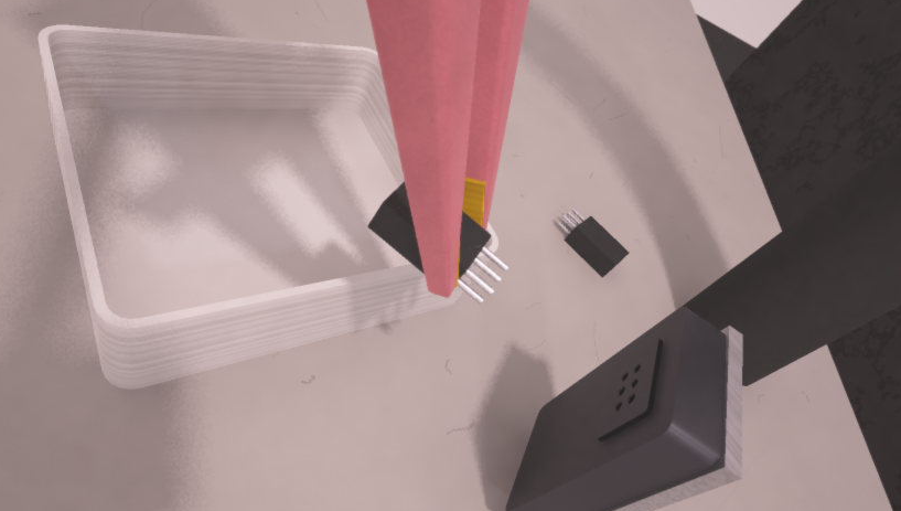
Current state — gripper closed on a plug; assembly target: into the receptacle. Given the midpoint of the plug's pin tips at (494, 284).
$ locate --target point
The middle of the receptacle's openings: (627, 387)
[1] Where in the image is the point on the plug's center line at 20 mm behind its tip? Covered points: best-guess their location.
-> (436, 236)
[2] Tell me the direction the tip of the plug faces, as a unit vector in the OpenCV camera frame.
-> [0.77, 0.64, 0.01]
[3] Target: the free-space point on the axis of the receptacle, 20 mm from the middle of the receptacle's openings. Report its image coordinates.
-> (563, 343)
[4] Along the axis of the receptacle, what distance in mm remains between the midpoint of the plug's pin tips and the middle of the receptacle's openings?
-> 42.8 mm
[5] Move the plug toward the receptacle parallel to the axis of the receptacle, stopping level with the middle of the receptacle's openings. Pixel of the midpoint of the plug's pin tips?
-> (628, 377)
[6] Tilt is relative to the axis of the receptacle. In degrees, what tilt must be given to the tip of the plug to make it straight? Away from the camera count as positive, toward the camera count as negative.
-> -2.0°
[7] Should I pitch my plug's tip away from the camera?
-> No.
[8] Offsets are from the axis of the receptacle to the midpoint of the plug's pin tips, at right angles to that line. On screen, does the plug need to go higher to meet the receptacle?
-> No
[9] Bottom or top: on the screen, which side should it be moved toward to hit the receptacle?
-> bottom
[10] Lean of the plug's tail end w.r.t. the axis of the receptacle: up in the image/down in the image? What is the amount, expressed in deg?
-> 5.3° up
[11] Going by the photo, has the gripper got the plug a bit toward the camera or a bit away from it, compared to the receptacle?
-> A bit away from the camera, 3.0 mm.
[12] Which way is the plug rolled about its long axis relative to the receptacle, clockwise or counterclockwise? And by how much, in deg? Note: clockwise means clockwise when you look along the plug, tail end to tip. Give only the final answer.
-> 1.9° clockwise
